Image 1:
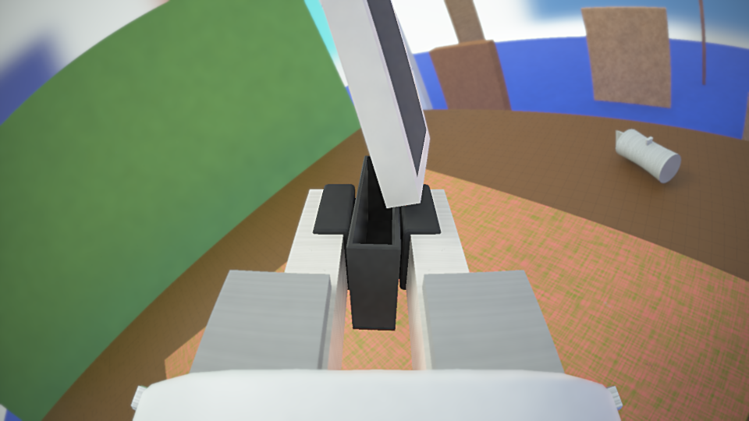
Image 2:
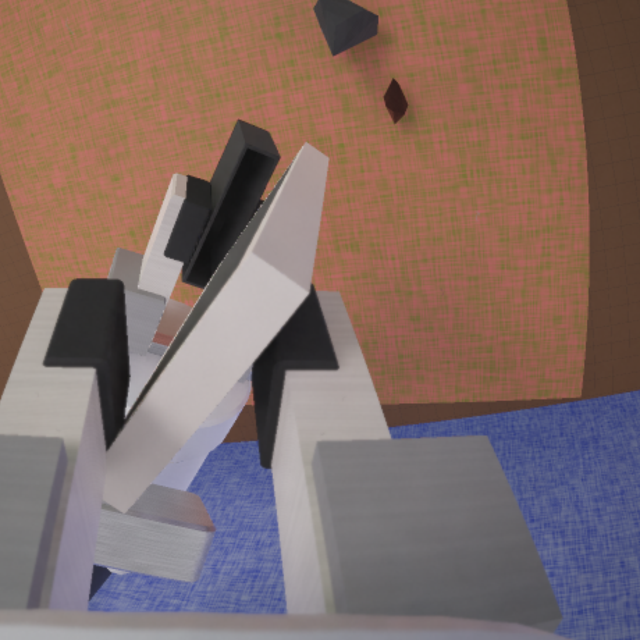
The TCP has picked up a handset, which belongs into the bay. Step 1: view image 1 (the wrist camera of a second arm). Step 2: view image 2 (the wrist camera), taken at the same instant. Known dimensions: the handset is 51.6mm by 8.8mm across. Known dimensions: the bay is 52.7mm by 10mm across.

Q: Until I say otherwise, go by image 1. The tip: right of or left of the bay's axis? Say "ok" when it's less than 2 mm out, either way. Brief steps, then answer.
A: Tip at (413, 165), bay at (378, 190)
Gap along the axis ≈ 3.8 mm
Pushed straight in, it lands at (412, 176)
Its miss has a component of 33.8 px right
Scale that way ≈ 3.18 px/mm
Offset = 33.8 / 3.18 = 10.6 mm
Answer: right
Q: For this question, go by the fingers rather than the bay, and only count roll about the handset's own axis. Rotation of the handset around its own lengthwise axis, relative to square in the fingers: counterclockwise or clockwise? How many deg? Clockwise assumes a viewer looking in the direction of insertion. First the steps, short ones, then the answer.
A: Across its tip, its midline runs from (399, 168) to (426, 163)
Square in the fingers, that would run from (400, 170) to (424, 161)
So it's rolled about 31° clockwise
Answer: 31° clockwise
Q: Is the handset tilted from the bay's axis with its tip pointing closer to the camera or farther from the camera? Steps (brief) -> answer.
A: If it were straight, the handset would be seen about 66° from end-on
It's seen about 69° from end-on
Its rear end leans 69 - 66 = 3° farther from the camera, so its tip points closer to the camera
Answer: closer
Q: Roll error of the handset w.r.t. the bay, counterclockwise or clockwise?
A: clockwise
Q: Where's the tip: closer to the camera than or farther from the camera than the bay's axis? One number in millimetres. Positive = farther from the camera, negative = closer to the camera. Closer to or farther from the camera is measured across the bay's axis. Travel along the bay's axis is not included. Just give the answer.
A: 10.3
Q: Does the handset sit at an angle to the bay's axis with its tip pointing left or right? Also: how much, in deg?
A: 17° right
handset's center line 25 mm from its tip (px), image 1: (392, 91)
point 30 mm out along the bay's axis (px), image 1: (378, 90)
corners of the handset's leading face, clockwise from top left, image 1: (408, 142), (429, 138), (420, 203), (386, 208)
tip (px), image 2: (272, 213)
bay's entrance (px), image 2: (228, 222)
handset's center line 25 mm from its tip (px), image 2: (262, 234)
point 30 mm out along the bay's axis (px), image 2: (234, 265)
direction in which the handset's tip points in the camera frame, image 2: [0.26, -0.43, 0.87]
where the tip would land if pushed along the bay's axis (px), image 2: (270, 208)
